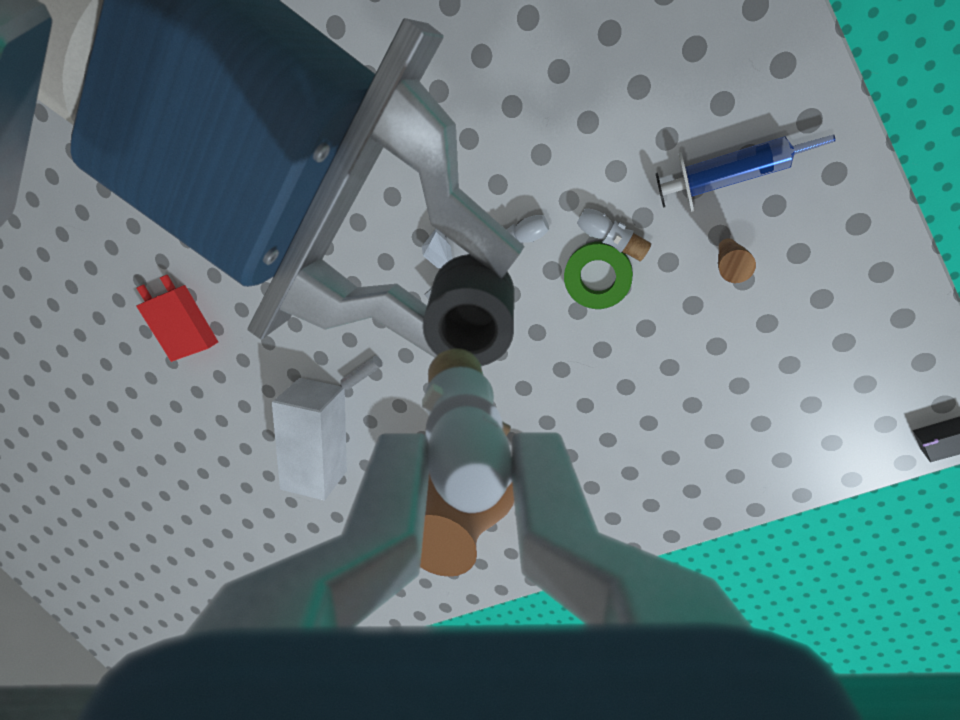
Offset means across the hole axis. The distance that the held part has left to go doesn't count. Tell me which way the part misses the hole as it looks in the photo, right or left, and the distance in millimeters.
Left, 2 millimeters
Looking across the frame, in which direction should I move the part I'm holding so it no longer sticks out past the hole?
To the right.
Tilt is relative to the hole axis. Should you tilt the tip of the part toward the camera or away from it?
toward
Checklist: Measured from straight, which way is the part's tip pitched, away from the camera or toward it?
The tip is pitched 11° away from the camera.
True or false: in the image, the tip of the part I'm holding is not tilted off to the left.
False
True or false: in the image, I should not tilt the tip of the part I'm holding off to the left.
True
